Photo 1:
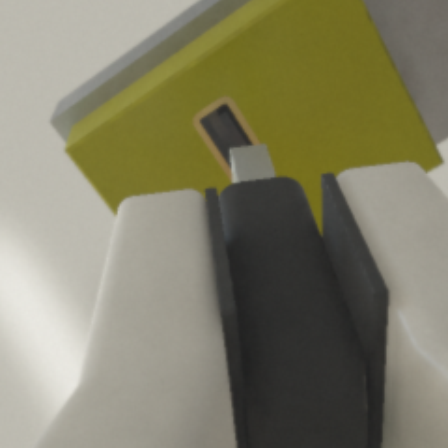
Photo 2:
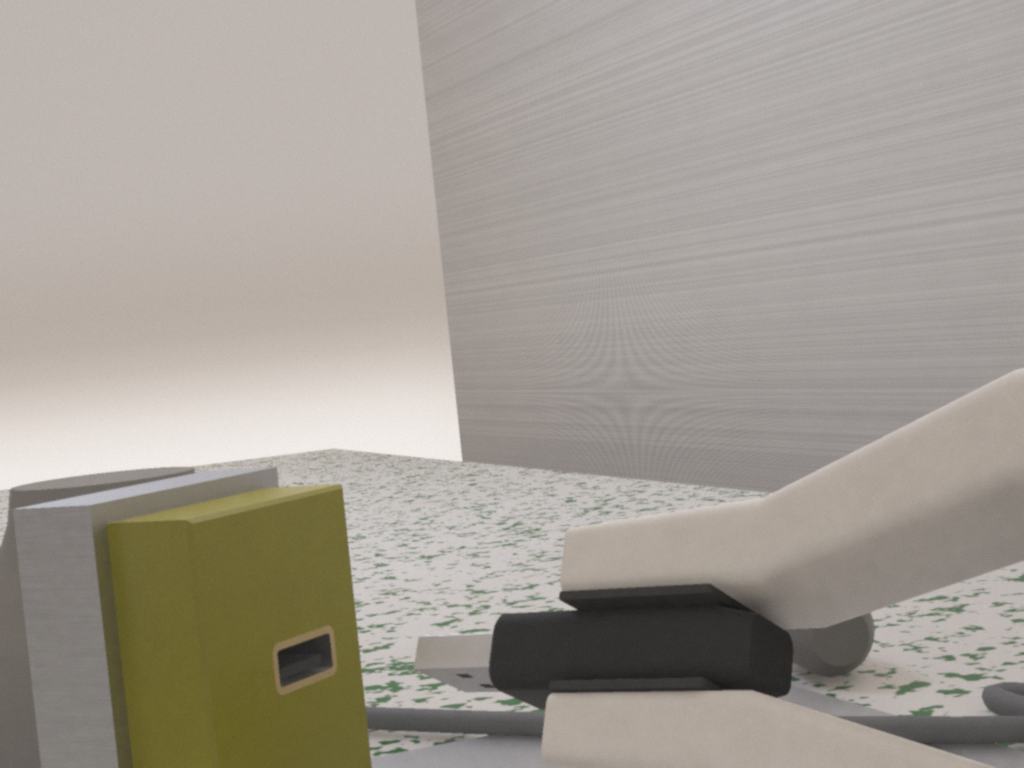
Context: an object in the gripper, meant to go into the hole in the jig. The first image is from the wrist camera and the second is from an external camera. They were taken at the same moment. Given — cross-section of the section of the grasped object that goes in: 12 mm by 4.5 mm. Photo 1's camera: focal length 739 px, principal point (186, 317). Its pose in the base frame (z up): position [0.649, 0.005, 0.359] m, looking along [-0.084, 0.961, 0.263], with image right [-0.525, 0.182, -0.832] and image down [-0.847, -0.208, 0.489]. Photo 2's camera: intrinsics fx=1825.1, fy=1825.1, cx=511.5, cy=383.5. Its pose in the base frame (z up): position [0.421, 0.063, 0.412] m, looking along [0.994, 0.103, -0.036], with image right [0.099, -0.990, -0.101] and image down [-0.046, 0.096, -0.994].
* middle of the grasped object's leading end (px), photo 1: (251, 189)
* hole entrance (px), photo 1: (234, 145)
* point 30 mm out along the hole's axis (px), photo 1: (256, 225)
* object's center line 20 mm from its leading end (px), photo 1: (271, 273)
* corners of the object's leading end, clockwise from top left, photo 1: (229, 147), (266, 142), (271, 229), (237, 233)
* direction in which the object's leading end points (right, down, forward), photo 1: [-0.04, -0.58, 0.81]
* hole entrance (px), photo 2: (305, 659)
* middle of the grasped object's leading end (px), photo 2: (441, 664)
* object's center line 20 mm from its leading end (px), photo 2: (575, 660)
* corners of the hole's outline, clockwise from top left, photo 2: (276, 651), (329, 632), (333, 667), (280, 688)
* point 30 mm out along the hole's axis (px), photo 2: (502, 659)
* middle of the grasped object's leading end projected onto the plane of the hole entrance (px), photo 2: (308, 664)
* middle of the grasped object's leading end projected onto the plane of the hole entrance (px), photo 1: (236, 139)
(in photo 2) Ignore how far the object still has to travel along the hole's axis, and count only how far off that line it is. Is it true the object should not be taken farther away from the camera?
Yes
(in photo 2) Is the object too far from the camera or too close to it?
Too far from the camera, by 1 mm.
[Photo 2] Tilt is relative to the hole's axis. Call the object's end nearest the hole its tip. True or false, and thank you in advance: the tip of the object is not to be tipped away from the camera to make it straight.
True
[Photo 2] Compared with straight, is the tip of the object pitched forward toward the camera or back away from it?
The tip is pitched back away from the camera.
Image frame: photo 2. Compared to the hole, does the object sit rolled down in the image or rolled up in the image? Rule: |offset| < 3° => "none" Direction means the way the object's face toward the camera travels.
up
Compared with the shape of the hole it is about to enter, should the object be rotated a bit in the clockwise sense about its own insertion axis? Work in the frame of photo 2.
No
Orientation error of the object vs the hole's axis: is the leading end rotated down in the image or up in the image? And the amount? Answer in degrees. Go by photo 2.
1.4° down
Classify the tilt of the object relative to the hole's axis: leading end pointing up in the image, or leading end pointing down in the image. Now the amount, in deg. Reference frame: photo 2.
1.4° down
